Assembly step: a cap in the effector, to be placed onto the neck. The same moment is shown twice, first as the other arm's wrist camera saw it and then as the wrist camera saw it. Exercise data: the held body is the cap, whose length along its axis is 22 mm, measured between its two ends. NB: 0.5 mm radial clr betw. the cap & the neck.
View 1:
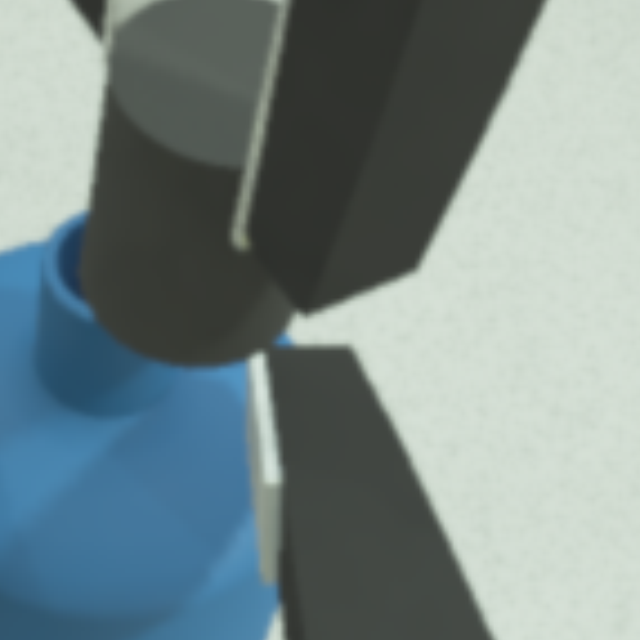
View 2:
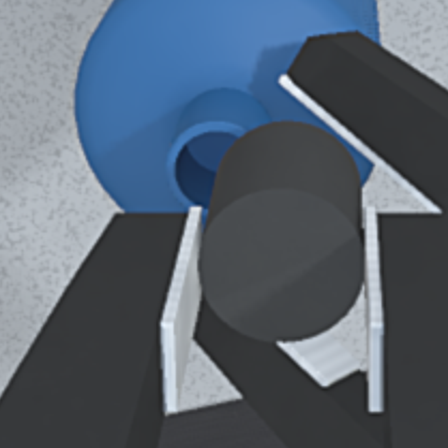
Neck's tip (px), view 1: (118,262)
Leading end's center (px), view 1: (189,280)
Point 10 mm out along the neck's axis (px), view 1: (130,179)
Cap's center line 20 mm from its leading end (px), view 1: (230,90)
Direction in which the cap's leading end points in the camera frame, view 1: [-0.12, 0.65, 0.75]
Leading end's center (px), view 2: (288,189)
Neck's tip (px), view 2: (217,171)
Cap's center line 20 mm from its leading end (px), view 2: (282,260)
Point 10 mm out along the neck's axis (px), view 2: (210,203)
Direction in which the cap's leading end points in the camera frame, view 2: [0.00, -0.29, 0.96]
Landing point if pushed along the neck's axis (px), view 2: (290,166)
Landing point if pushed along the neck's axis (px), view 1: (178,338)

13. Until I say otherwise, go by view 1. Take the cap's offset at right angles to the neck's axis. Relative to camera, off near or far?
Near

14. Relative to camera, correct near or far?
Far

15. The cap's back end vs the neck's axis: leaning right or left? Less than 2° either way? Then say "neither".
neither

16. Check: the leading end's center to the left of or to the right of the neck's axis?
Right

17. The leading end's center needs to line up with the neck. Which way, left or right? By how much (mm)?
Left, 6 mm
